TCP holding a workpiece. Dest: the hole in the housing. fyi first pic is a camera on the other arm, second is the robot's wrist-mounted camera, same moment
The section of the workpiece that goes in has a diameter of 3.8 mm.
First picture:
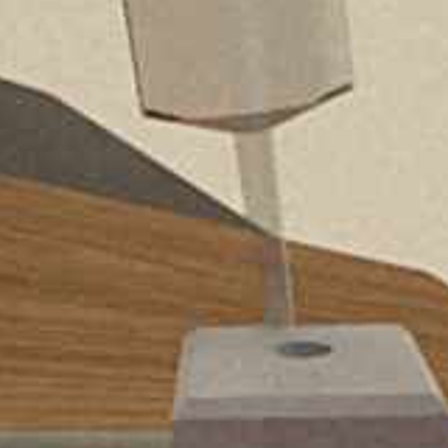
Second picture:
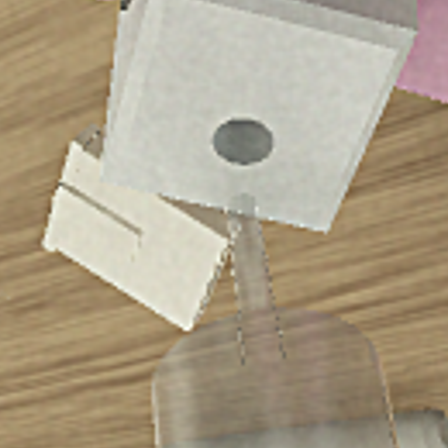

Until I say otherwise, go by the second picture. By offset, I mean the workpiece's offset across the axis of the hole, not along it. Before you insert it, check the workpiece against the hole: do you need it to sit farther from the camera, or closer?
Closer
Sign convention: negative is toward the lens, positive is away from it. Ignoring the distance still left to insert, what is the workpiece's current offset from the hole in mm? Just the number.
7.9
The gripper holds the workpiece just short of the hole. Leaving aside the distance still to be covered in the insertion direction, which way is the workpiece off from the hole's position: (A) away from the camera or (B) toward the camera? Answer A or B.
A
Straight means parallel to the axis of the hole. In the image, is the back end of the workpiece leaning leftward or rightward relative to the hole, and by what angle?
Rightward, 8°
